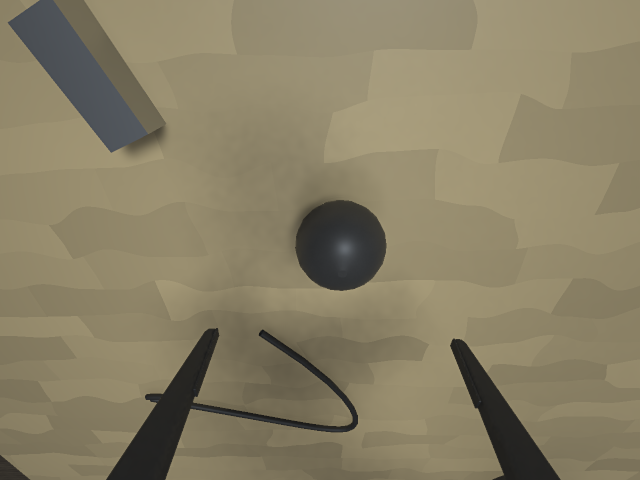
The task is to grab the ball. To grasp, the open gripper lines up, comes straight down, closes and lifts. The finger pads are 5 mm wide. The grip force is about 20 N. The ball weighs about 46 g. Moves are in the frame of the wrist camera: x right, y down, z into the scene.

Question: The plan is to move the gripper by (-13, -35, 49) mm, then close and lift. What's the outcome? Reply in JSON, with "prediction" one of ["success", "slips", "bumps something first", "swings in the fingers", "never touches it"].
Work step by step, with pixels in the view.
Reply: Open fingertips: (224, 244) and (393, 252)
Their height above the table: 32 mm
Way in: clear.
The fingers overlap it by 21 mm from their tips.
Width at the pads: 50 mm
Once gripped, the pads press on it about 10° from head-on.
Weight: about 46 g
Center of mass: (340, 245), 1 mm horizontally from the middle of where it's gripped
The pads can hold that.
Answer: {"prediction": "success"}
